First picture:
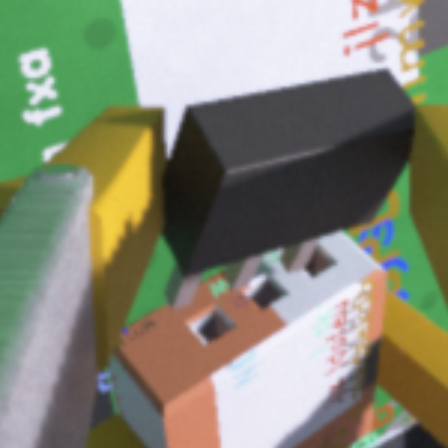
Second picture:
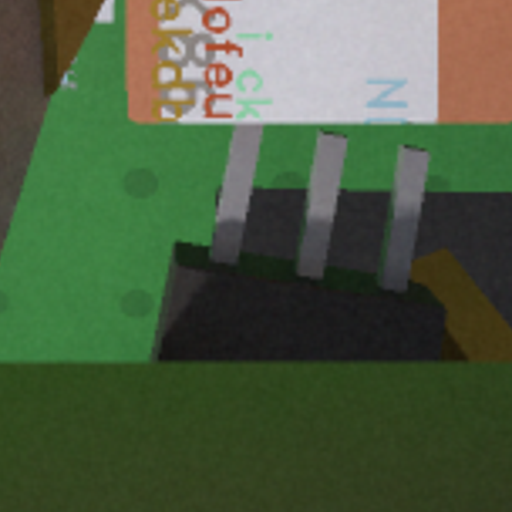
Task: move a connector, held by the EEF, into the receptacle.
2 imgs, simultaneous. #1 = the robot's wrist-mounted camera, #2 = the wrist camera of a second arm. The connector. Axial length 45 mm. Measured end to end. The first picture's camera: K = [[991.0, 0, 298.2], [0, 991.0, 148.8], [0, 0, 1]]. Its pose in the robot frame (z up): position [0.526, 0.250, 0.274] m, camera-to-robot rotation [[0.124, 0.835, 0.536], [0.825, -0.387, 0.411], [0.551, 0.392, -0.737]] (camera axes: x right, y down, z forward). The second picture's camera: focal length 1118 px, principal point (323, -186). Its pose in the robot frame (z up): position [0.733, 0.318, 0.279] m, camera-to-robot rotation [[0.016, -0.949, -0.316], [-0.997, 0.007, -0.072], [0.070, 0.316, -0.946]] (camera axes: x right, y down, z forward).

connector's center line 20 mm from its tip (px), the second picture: (306, 280)
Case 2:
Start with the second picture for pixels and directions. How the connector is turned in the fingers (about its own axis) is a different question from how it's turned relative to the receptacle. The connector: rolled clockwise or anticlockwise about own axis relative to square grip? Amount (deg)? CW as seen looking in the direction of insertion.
29° anticlockwise
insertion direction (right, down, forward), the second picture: [0.00, -1.00, -0.09]
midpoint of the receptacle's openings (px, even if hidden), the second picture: (297, 99)
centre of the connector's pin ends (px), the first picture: (236, 280)
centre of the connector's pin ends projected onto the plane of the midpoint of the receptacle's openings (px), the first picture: (237, 299)
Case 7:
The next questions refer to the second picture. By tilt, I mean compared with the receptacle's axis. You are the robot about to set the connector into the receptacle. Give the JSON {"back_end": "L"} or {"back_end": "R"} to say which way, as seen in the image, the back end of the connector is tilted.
{"back_end": "L"}
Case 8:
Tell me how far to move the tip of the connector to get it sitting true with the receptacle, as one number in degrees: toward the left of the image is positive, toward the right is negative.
11°
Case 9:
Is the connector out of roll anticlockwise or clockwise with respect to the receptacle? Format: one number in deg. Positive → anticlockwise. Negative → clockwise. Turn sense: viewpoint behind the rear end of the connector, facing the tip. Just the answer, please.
-8
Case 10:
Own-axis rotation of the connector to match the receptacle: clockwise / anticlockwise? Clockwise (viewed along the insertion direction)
anticlockwise
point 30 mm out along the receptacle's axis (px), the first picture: (260, 177)
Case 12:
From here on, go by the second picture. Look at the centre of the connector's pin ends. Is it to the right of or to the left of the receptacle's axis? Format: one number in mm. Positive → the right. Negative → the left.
5
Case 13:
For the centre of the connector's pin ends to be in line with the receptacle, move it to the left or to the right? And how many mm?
5 mm left
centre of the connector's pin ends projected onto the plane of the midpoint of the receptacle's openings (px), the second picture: (333, 95)
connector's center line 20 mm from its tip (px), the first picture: (266, 215)
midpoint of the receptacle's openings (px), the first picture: (264, 291)
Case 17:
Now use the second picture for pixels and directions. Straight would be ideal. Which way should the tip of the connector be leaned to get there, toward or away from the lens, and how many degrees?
Toward the lens, 14°
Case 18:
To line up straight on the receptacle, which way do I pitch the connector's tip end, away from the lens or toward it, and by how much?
Toward the lens, 14°
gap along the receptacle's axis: 6 mm
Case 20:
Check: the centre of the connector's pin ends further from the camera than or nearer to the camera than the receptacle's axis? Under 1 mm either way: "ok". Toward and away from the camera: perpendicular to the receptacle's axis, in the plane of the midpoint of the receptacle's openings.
further
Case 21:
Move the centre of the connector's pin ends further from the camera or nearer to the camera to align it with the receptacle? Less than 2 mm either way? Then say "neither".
neither
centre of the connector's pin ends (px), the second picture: (333, 133)
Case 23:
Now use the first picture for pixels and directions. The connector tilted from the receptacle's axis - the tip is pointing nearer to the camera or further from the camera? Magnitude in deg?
6° further
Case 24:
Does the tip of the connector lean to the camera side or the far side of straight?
It leans to the far side, by 6°.
